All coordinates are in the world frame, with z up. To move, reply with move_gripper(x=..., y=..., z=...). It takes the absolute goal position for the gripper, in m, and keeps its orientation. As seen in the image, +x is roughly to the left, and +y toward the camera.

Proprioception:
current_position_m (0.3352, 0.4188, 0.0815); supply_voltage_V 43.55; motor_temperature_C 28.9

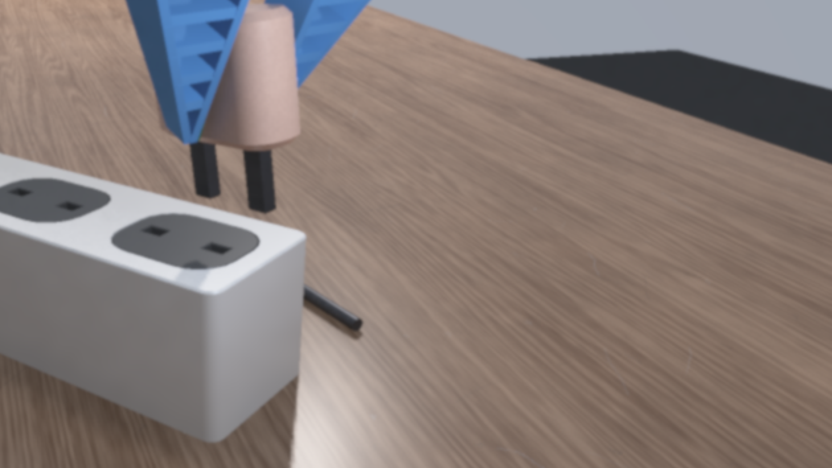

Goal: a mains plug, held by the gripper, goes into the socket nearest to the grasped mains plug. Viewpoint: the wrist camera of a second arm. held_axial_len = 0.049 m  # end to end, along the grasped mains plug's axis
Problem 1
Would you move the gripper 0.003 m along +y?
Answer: move_gripper(x=0.3352, y=0.4218, z=0.0815)

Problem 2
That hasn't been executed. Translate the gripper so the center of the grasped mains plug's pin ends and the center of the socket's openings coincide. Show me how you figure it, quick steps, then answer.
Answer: Now at (0.3352, 0.4188, 0.0815)
Move by (0.0135, -0.0096, -0.0145)
x: 0.3352 + 0.0135 = 0.3487
y: 0.4188 - 0.0096 = 0.4092
z: 0.0815 - 0.0145 = 0.0670
Answer: move_gripper(x=0.3487, y=0.4092, z=0.0670)
